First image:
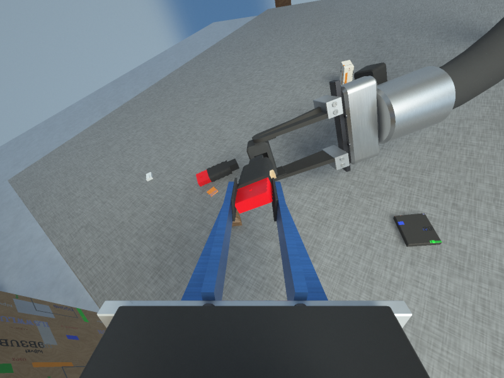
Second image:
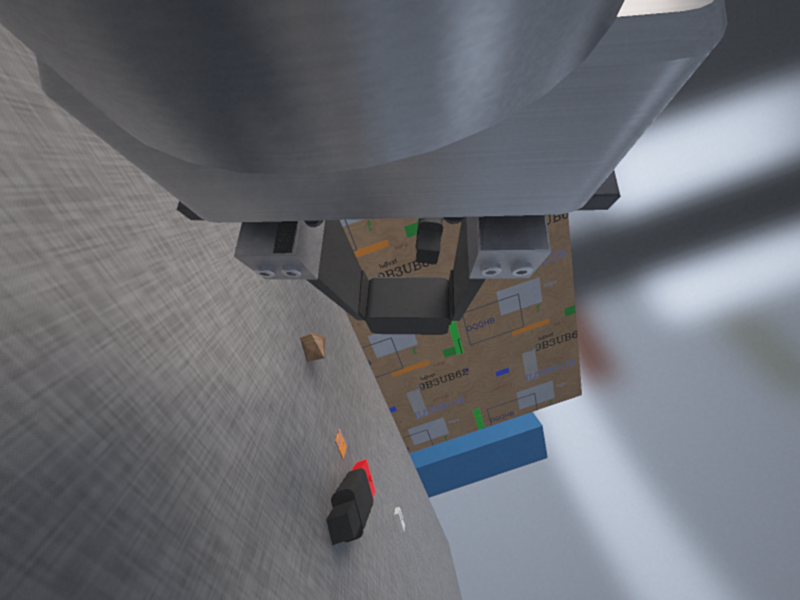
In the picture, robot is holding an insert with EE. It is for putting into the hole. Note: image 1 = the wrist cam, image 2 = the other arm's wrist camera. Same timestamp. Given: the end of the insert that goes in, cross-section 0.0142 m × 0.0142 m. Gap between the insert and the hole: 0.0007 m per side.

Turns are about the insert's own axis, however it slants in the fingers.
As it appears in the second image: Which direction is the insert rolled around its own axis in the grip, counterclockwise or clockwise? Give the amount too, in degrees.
Clockwise, 25 degrees
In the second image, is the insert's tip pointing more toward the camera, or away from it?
Toward
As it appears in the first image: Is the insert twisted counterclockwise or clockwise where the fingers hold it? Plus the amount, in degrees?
Counterclockwise, 25 degrees
